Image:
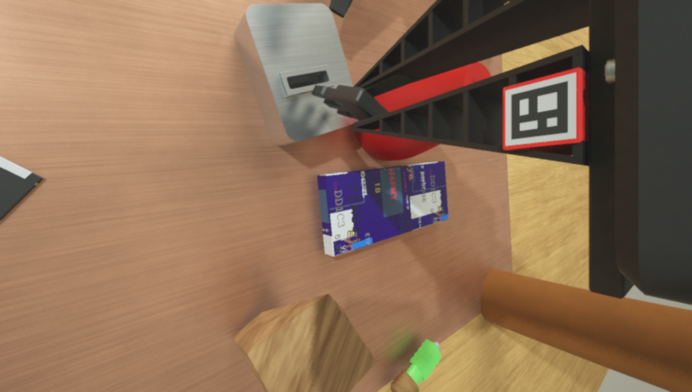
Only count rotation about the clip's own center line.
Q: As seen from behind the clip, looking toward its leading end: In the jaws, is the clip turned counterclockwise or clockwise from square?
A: Clockwise

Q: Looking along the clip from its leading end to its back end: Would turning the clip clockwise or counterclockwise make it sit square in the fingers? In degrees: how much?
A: 18° clockwise

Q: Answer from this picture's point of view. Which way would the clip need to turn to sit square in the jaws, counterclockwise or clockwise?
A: Counterclockwise
